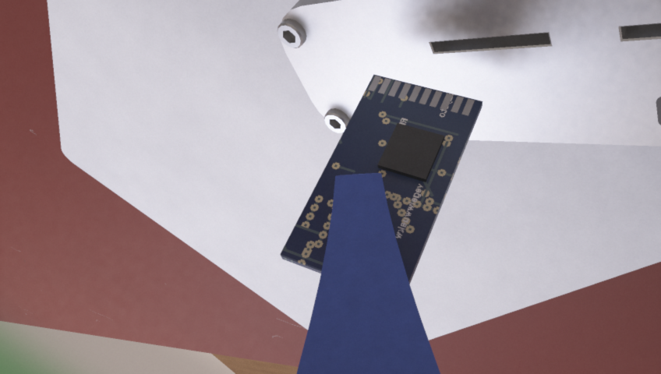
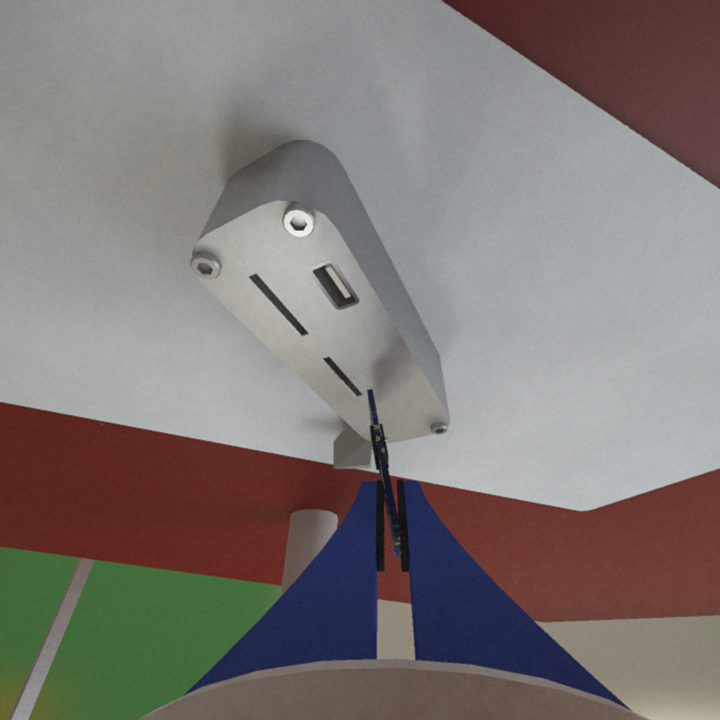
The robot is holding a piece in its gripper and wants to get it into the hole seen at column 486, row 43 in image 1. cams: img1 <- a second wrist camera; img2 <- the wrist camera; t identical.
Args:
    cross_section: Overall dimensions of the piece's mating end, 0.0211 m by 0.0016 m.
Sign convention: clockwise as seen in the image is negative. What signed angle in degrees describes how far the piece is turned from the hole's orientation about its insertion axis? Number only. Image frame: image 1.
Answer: -22
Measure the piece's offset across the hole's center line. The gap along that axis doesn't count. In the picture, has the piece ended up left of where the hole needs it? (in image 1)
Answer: Yes
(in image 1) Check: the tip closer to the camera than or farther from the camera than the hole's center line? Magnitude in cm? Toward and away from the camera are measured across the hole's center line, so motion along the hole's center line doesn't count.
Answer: Farther, 1.05 cm
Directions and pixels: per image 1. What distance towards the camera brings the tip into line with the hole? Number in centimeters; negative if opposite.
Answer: 1.05
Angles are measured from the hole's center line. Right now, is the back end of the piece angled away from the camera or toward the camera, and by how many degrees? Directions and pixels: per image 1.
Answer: Away from the camera, 7 degrees
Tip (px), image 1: [426, 89]
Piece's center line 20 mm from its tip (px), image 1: [386, 176]
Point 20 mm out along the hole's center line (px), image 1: [442, 118]
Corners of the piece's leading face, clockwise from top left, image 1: [373, 73], [483, 100], [482, 106], [374, 79]
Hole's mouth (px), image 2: [343, 378]
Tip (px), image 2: [371, 409]
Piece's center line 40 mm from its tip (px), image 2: [397, 545]
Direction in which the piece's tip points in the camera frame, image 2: [-0.13, -0.73, 0.68]
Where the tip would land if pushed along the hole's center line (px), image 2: [371, 392]
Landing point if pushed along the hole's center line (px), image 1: [440, 67]
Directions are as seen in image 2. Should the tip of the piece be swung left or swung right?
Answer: It should be swung right.
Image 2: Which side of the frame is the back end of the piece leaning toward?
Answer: Right
